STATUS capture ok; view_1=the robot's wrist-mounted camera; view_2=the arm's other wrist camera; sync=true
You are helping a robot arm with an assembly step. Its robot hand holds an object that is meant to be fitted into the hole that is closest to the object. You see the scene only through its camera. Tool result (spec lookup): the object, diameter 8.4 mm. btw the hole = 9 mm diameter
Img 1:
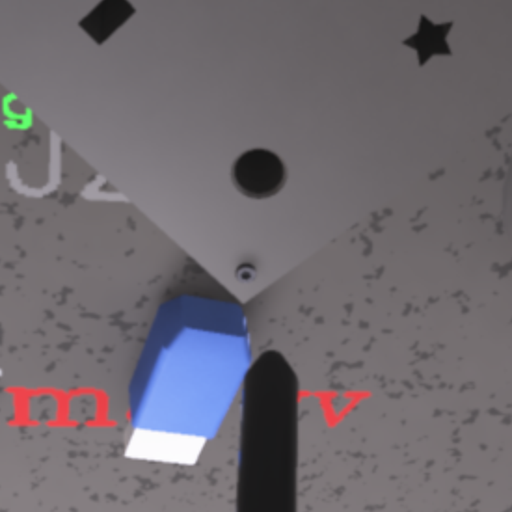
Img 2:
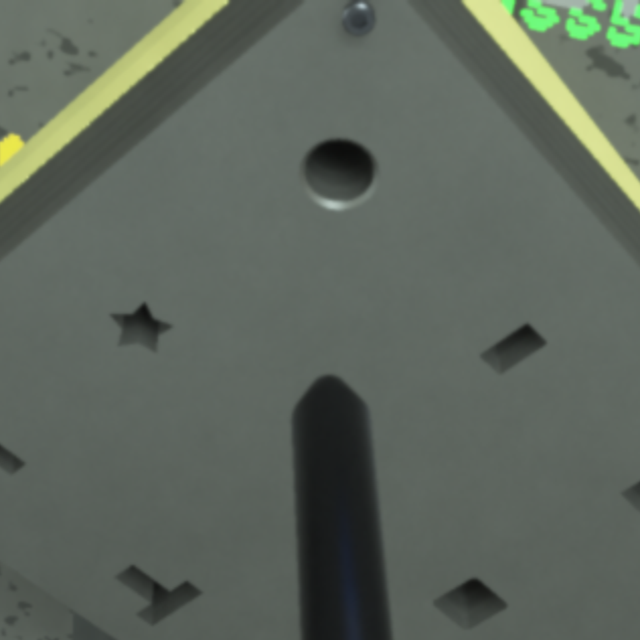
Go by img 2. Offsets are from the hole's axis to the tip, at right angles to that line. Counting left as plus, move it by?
-0.9 mm

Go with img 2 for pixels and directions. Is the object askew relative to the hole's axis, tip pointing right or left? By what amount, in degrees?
3° left

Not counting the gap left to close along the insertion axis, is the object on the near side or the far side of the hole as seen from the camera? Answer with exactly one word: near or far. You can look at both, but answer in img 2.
near

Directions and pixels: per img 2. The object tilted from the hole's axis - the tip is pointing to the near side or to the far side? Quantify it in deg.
1° to the far side

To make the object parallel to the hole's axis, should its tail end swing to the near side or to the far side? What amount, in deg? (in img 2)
1° to the far side
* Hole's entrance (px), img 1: [259, 173]
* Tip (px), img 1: [271, 360]
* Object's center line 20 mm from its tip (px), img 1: [268, 454]
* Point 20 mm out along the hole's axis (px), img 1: [261, 239]
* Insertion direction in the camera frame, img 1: [-0.04, -0.76, 0.65]
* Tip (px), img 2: [328, 390]
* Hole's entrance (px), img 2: [339, 174]
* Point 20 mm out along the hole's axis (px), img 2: [338, 263]
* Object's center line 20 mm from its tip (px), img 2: [337, 515]
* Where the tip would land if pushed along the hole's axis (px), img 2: [332, 155]
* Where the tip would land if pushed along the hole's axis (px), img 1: [263, 187]

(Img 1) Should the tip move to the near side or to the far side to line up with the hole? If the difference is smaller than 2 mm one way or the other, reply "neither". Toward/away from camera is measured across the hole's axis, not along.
Near side

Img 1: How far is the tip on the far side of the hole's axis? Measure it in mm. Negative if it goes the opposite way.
2.8
